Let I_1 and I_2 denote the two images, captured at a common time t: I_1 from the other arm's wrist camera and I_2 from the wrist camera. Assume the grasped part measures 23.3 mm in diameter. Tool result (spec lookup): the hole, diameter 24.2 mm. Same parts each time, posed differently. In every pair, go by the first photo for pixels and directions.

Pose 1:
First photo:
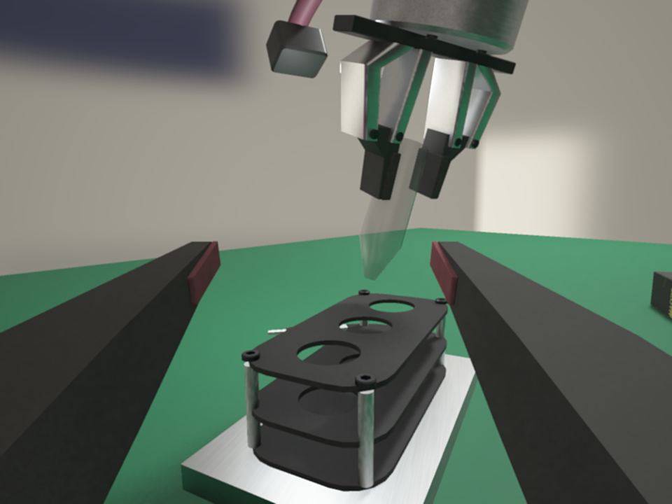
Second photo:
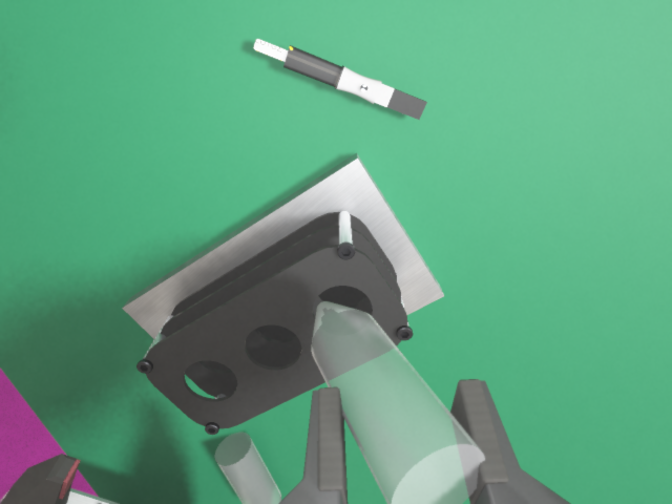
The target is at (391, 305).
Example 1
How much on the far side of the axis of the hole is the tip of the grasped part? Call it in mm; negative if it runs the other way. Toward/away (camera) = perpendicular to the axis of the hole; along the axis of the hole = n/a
+4
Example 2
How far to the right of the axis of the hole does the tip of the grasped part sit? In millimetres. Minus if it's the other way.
-12
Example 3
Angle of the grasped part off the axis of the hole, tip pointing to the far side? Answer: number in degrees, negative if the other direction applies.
-14
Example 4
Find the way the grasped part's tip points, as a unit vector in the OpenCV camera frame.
[-0.28, 0.96, -0.06]

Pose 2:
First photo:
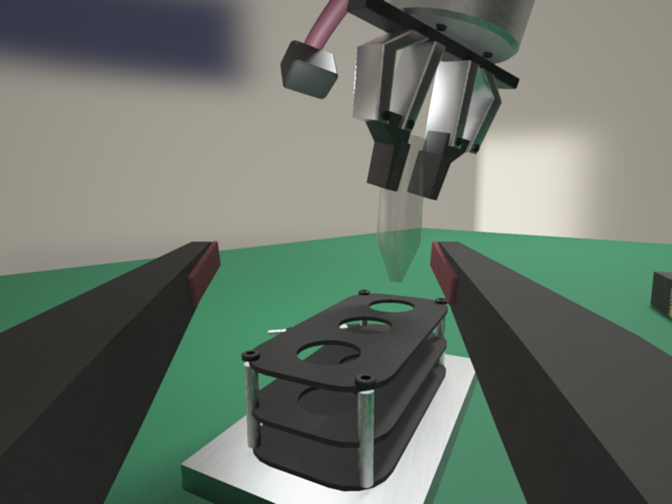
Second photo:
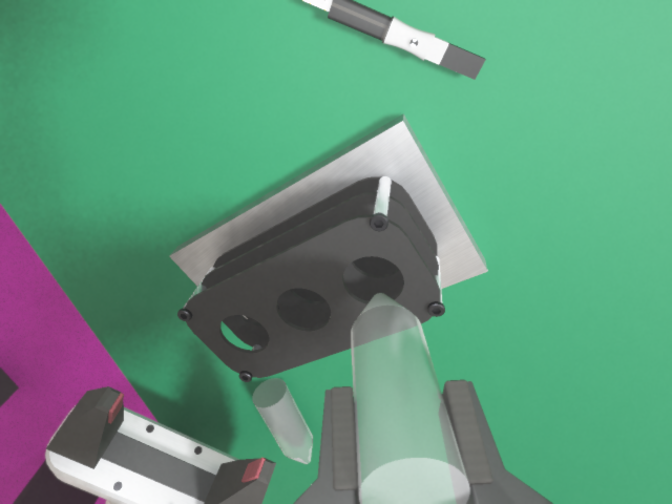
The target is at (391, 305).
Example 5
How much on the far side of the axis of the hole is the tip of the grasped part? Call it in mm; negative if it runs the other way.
+3
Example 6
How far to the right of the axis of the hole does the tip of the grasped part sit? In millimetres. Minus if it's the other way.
+2
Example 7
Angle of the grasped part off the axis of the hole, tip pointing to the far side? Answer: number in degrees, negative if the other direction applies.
-11
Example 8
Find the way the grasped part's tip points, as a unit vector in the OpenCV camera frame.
[-0.07, 1.00, -0.04]

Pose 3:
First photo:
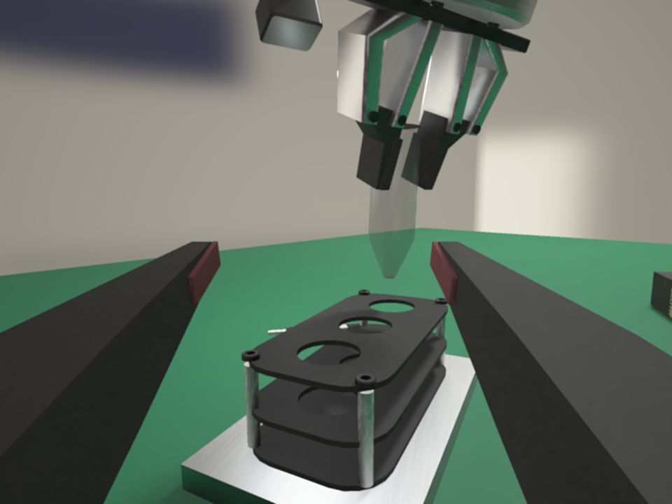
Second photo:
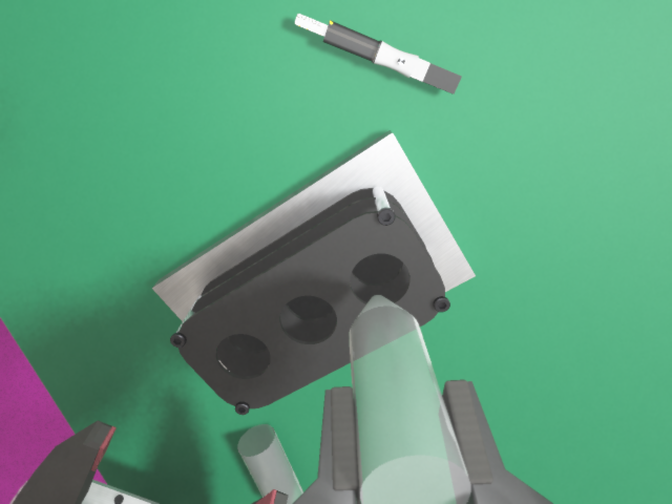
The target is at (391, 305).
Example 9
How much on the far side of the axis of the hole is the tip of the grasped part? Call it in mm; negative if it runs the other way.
-2
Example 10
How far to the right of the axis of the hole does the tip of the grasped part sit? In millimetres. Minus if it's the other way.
-1
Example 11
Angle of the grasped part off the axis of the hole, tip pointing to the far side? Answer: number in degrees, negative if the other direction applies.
+1
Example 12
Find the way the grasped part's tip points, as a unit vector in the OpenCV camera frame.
[-0.03, 0.99, 0.17]
